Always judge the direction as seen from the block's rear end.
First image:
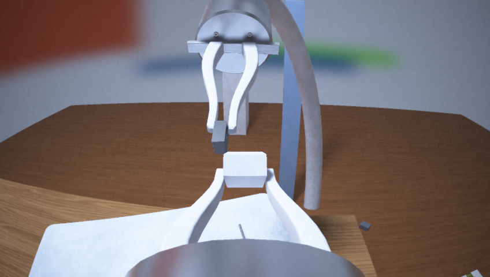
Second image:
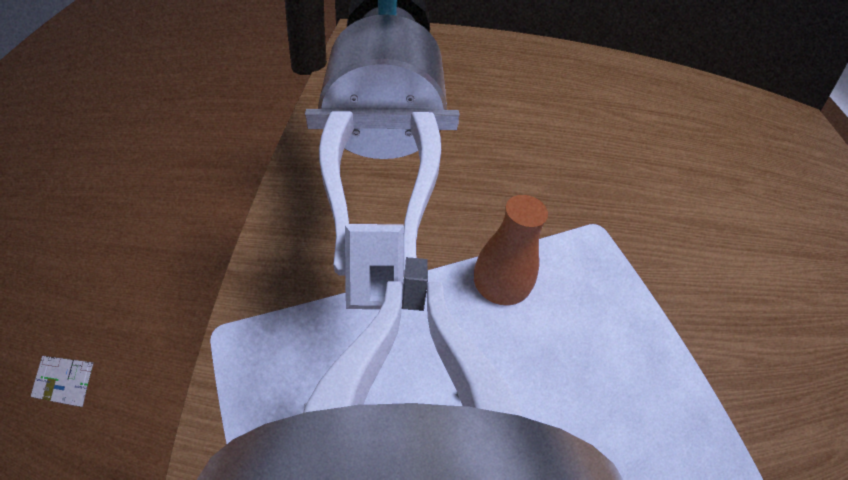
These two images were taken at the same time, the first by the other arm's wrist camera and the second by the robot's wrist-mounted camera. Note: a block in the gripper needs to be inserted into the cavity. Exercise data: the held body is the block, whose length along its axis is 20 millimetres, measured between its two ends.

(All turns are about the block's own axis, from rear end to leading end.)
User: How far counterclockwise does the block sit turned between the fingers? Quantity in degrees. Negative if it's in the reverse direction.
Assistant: -5
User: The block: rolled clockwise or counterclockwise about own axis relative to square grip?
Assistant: clockwise
